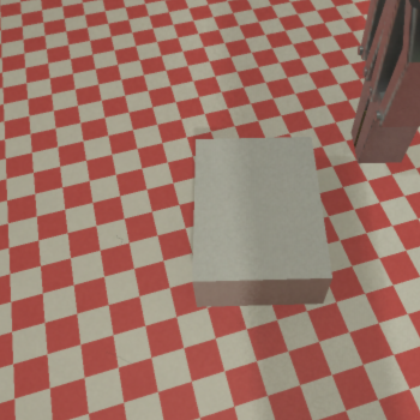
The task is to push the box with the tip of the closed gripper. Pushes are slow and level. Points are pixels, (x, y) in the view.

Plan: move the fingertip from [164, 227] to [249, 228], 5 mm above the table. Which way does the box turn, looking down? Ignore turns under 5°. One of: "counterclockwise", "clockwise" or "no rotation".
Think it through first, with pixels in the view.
In the view, it goes mostly right.
The center of mass is at [256, 218]. Projected to the push's height, it's at [256, 227].
The push's line passes through the center of mass.
Pushing right, through the center of mass, slides it with almost no turn.
Answer: no rotation
